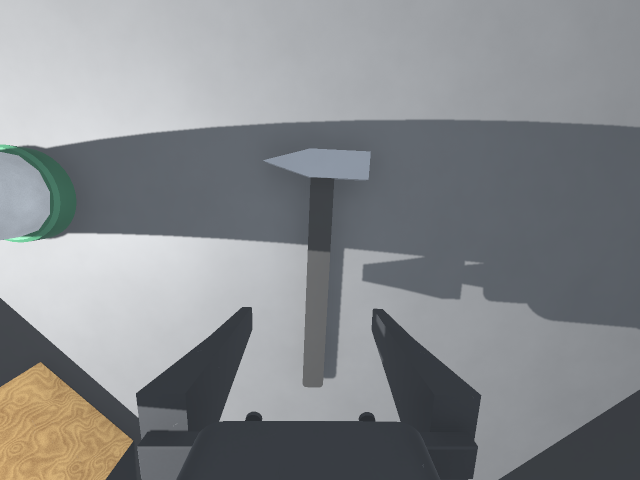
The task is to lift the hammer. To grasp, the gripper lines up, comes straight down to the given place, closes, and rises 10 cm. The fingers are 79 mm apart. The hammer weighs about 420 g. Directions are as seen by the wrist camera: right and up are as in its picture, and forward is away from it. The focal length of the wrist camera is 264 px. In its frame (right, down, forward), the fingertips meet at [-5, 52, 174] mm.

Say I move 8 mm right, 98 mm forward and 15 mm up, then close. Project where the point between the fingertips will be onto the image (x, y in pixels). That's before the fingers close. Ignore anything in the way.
[322, 275]

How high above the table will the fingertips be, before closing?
10 mm

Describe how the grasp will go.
It swings in the fingers, since they grip too far from its center of mass.
